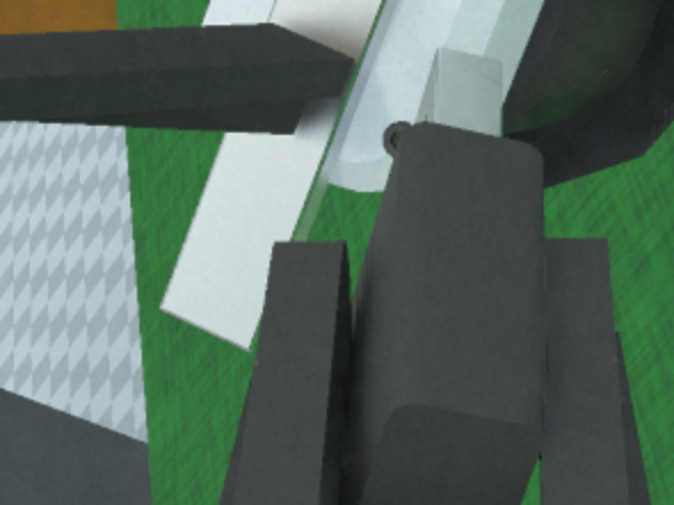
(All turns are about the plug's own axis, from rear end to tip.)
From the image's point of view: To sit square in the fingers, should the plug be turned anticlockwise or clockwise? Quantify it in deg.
Anticlockwise, 16 deg
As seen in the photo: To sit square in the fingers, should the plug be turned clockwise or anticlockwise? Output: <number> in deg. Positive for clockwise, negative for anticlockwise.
-16
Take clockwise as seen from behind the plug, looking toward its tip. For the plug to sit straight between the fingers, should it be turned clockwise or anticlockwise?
Anticlockwise
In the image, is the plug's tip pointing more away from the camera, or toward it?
Away
